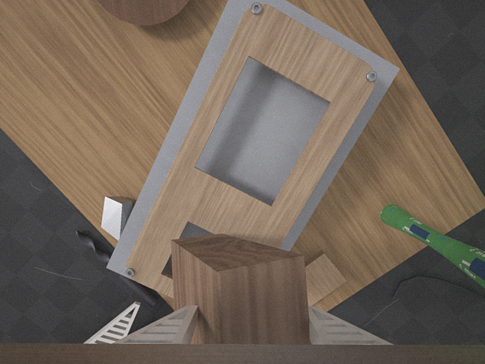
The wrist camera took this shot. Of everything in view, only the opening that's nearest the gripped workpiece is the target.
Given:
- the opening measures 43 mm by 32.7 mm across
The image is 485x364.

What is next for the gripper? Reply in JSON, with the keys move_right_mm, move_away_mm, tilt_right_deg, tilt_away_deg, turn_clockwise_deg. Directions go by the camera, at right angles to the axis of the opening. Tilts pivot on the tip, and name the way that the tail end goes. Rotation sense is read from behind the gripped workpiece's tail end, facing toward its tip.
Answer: {"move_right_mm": -4.6, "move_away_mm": 2.8, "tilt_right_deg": -18, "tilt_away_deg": 24, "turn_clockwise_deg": 28}
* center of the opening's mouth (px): [196, 258]
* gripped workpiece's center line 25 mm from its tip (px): [212, 282]
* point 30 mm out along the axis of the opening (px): [186, 285]
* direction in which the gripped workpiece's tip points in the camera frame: [-0.42, 0.09, 0.90]
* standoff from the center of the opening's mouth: 18.0 mm
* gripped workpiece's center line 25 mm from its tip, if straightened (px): [191, 298]
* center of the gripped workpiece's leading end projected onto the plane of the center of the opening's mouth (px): [203, 256]
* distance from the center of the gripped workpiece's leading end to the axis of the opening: 5.4 mm
